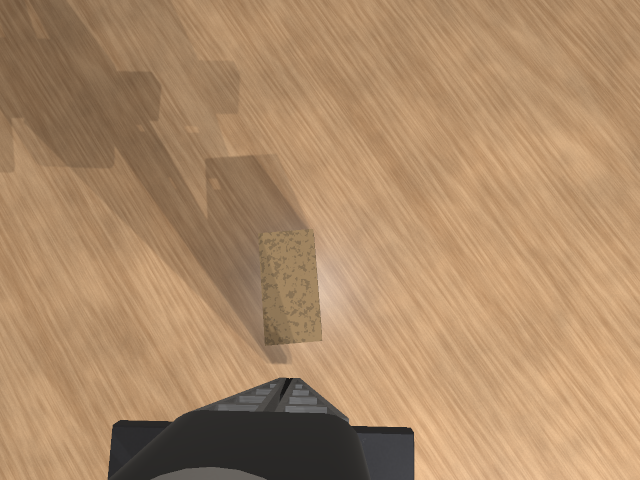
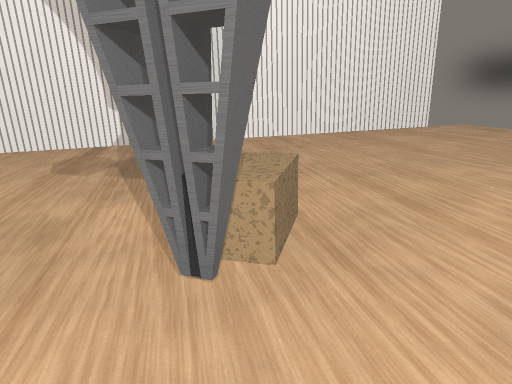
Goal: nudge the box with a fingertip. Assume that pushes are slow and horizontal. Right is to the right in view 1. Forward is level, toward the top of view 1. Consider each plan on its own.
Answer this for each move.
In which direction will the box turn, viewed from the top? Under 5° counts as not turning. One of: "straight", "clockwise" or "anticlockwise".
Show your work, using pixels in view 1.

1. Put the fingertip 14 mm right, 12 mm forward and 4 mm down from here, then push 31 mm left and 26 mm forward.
Center of mass: (292, 286)
Path: (311, 362) to (267, 323)
Looking along the push, its line passes 31 mm left of the center of mass.
Pushing on the left turns it clockwise.
Answer: clockwise

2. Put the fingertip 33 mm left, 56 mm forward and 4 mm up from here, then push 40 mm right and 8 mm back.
Center of mass: (292, 286)
Path: (241, 297) to (300, 310)
Looking along the push, its line passes 15 mm right of the center of mass.
Pushing on the right turns it counterclockwise.
Answer: anticlockwise

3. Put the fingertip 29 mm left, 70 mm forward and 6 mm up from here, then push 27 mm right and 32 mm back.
Center of mass: (292, 286)
Path: (247, 276) to (285, 325)
Looking along the push, its line passes 20 mm right of the center of mass.
Pushing on the right turns it counterclockwise.
Answer: anticlockwise

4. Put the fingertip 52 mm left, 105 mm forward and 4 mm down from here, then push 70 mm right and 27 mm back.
Center of mass: (292, 286)
Path: (219, 228) to (317, 266)
Looking along the push, its line passes 19 mm left of the center of mass.
Pushing on the left turns it clockwise.
Answer: clockwise

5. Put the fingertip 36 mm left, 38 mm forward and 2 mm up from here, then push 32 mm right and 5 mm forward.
Center of mass: (292, 286)
Path: (236, 324) to (283, 316)
Looking along the push, its line passes 19 mm right of the center of mass.
Pushing on the right turns it counterclockwise.
Answer: anticlockwise
